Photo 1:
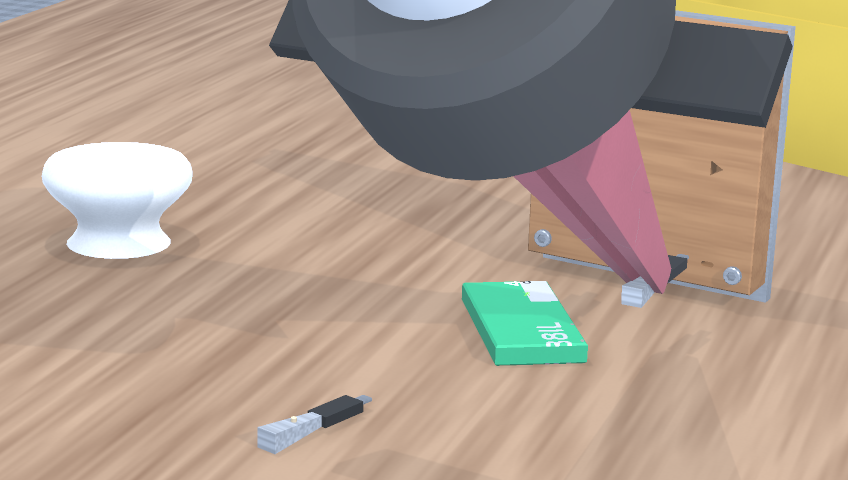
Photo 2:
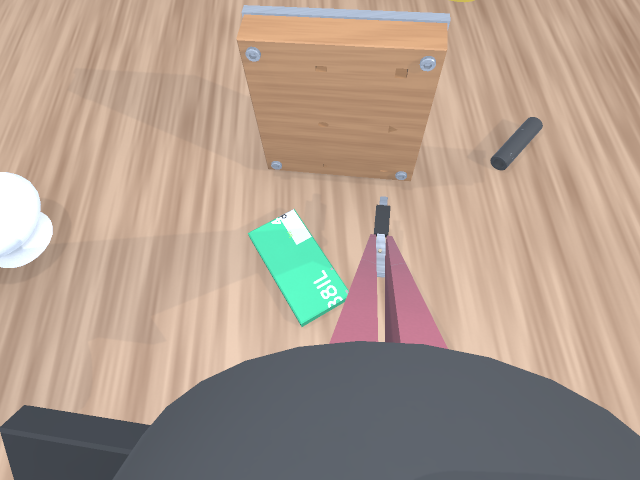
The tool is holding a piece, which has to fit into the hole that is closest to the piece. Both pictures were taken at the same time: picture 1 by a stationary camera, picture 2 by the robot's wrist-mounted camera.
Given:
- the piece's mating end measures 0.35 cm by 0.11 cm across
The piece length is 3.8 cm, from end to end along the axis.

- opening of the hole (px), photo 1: (707, 264)
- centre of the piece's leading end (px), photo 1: (683, 256)
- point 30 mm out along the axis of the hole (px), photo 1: (668, 292)
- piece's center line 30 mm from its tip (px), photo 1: (642, 288)
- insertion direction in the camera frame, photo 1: [0.49, -0.26, 0.83]
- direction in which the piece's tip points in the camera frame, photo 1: [0.50, -0.29, 0.82]
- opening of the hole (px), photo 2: (384, 170)
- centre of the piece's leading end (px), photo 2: (383, 197)
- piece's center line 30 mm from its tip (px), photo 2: (379, 258)
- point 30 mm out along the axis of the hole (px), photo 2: (380, 223)
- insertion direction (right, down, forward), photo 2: [0.14, -0.89, 0.44]
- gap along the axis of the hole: 20.7 mm
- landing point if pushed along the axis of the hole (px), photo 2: (386, 160)
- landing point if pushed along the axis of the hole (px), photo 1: (709, 237)
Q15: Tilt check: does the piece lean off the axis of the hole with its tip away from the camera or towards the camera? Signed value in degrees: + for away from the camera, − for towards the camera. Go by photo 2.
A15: -2
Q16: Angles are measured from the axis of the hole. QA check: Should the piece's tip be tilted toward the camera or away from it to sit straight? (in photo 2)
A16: The tip should be tilted 2° away from the camera.
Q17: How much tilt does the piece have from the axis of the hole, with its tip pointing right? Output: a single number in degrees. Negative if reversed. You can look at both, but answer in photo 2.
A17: 0
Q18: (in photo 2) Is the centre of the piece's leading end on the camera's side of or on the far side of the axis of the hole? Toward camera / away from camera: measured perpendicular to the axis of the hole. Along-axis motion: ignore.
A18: camera's side
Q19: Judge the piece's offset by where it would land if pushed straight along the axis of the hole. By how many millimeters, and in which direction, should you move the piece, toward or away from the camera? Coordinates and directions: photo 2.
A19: 8.3 mm away from the camera
